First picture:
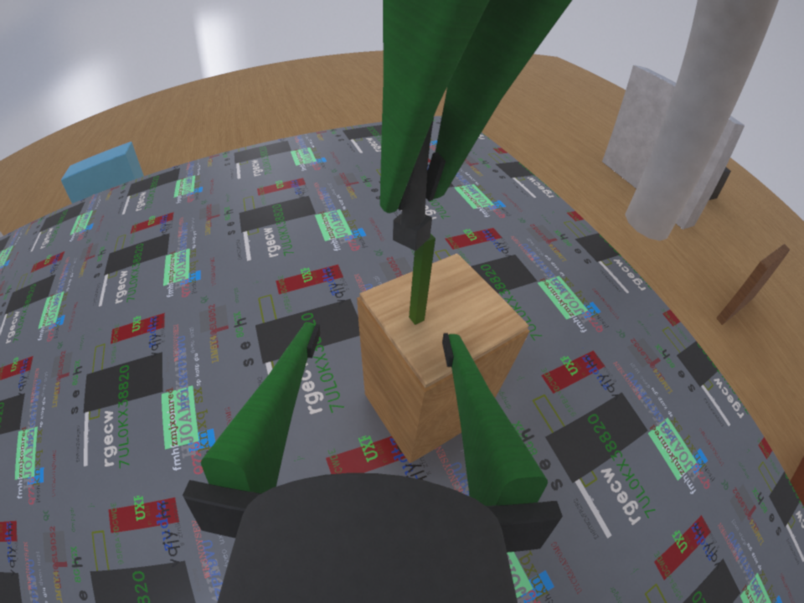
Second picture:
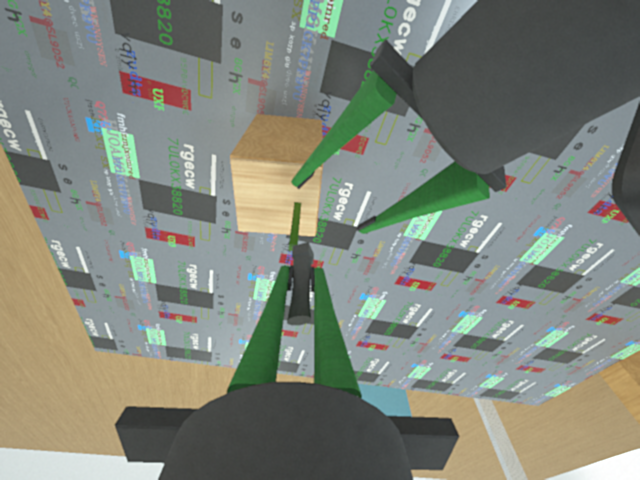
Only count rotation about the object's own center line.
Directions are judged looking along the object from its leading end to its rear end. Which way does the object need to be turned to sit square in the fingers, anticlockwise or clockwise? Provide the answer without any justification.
Anticlockwise
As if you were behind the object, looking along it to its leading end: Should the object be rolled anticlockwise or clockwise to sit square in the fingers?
Clockwise
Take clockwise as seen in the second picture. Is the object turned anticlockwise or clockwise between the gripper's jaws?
Anticlockwise
